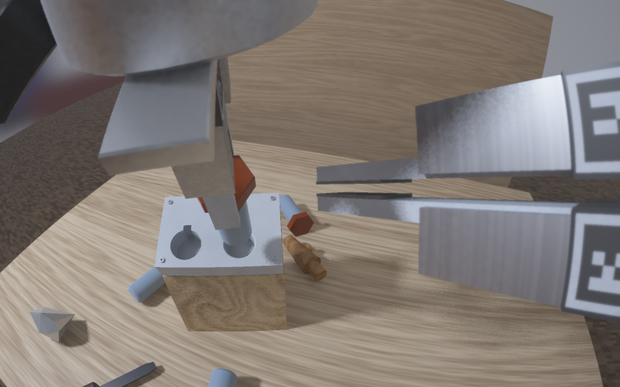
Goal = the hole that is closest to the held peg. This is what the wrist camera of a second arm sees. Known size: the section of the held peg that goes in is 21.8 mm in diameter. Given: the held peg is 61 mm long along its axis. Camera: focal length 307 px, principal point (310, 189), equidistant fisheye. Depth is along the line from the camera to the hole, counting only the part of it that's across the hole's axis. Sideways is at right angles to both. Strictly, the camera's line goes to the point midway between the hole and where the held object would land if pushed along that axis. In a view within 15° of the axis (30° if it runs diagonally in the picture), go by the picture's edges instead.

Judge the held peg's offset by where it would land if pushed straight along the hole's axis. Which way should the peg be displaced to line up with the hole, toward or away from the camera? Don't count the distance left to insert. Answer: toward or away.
away
